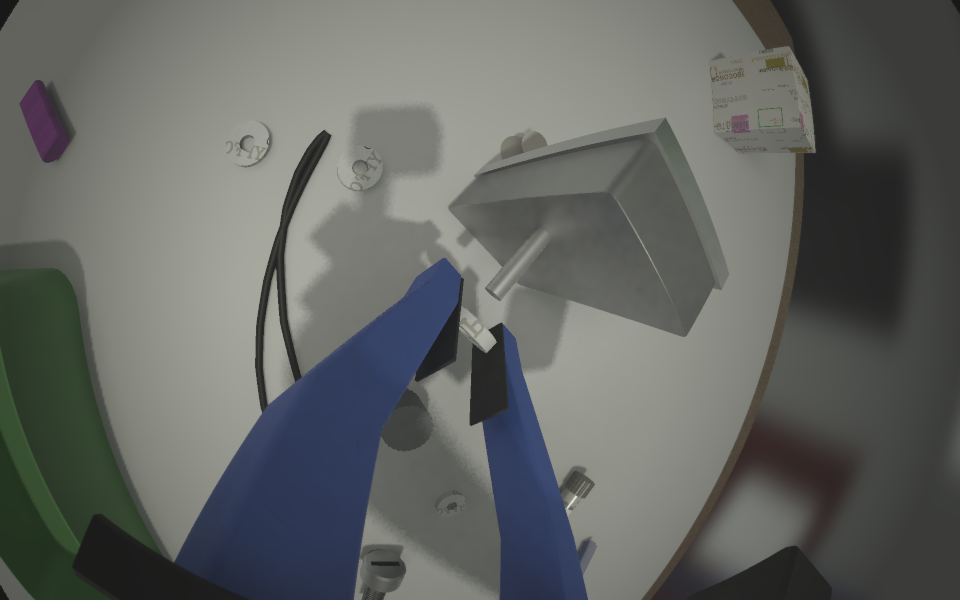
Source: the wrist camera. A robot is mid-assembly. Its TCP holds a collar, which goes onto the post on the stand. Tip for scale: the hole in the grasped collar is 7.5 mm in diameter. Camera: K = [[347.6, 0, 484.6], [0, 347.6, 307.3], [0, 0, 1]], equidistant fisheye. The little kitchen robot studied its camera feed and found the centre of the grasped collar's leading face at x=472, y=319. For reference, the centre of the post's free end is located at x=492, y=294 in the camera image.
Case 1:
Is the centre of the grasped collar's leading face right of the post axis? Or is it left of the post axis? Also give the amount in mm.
Right, 0.3 mm
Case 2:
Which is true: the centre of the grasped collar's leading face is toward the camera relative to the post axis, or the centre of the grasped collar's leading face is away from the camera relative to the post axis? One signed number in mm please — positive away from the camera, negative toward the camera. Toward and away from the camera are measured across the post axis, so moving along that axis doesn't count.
-0.8
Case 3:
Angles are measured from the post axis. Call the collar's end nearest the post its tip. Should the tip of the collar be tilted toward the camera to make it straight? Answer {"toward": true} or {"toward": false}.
{"toward": true}
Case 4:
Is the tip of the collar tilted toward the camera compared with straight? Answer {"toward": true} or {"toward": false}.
{"toward": false}
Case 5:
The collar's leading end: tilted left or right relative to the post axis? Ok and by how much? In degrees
Right, 4 degrees
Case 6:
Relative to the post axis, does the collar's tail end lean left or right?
Left
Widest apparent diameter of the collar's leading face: 66 px
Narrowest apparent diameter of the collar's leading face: 8 px
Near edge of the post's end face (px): x=493, y=292
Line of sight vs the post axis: 80 degrees
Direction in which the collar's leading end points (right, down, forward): [0.68, -0.71, 0.16]
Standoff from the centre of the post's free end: 10.8 mm
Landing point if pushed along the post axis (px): x=493, y=294
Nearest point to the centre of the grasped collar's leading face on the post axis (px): x=471, y=319
